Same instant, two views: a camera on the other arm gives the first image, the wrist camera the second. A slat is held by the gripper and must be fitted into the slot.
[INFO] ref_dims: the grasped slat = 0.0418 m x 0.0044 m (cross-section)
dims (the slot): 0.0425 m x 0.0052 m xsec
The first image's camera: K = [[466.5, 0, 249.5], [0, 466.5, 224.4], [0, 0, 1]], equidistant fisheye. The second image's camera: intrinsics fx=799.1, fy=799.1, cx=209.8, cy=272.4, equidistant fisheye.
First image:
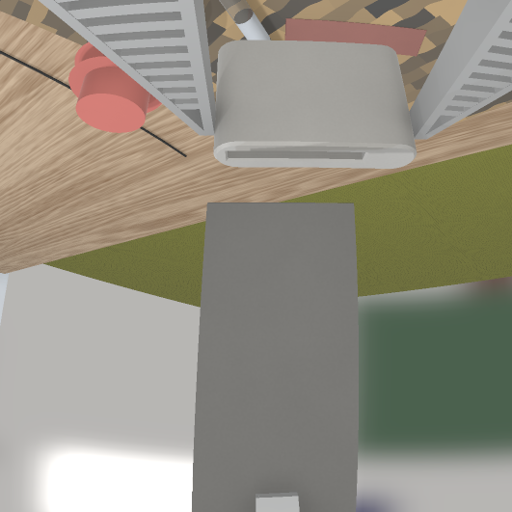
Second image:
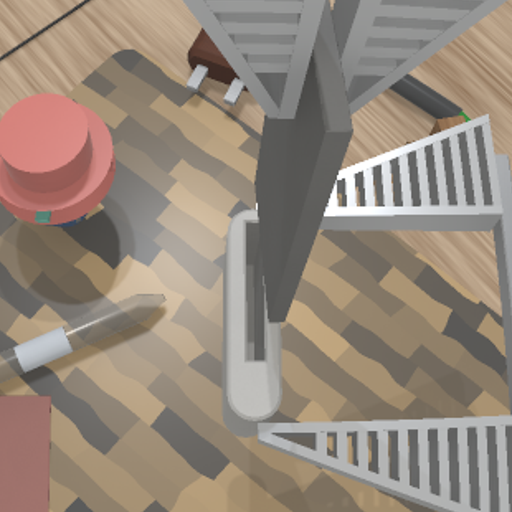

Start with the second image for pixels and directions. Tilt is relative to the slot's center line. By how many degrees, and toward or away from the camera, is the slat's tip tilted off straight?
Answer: 2 degrees, toward the camera.

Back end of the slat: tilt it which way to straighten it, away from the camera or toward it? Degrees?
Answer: Toward the camera, 2°

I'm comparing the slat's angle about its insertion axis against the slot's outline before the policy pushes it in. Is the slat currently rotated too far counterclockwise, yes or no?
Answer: Yes.

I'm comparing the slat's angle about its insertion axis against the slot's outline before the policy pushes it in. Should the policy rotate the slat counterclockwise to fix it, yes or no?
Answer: No.

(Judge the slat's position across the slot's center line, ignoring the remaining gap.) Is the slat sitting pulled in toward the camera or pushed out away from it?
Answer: Pushed out away from the camera, 6.2 mm.

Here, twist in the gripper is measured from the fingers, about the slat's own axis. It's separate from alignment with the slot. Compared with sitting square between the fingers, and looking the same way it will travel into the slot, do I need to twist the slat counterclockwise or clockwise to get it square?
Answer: clockwise

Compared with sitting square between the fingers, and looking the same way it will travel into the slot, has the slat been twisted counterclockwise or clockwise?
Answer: counterclockwise

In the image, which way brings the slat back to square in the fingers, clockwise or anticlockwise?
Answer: clockwise

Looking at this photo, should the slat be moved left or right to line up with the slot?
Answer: It should be moved left.
